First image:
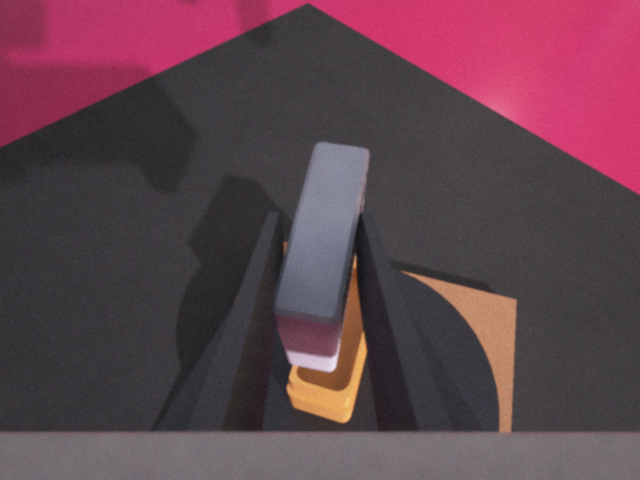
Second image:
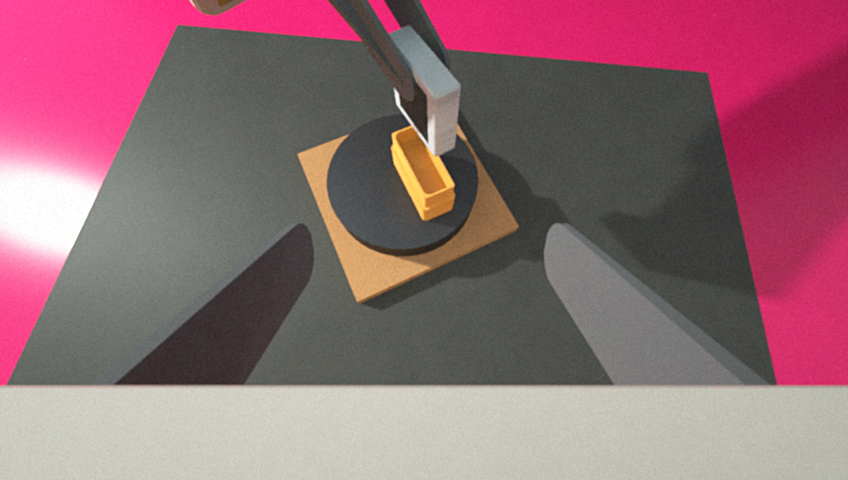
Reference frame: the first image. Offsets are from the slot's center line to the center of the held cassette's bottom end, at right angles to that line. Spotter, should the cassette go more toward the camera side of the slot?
No
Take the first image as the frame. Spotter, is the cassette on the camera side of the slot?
Yes
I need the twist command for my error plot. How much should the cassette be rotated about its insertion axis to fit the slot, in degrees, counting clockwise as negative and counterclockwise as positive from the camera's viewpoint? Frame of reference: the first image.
-5°
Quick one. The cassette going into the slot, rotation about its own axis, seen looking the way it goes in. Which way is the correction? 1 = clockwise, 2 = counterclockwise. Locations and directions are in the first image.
1
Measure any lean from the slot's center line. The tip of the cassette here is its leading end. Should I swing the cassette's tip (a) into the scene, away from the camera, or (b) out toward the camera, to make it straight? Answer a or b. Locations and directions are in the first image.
b
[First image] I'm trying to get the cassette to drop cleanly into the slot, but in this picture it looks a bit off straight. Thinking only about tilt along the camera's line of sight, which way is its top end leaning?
Toward the camera
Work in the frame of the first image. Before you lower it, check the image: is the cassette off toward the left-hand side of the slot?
Yes
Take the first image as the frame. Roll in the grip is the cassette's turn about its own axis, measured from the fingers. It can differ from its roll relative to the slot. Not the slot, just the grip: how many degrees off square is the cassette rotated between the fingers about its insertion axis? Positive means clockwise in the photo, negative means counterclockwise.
11°
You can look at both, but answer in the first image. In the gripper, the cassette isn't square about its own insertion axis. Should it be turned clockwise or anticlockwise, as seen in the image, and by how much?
anticlockwise, 11°
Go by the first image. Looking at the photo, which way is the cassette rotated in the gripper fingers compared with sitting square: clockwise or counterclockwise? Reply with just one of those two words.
clockwise
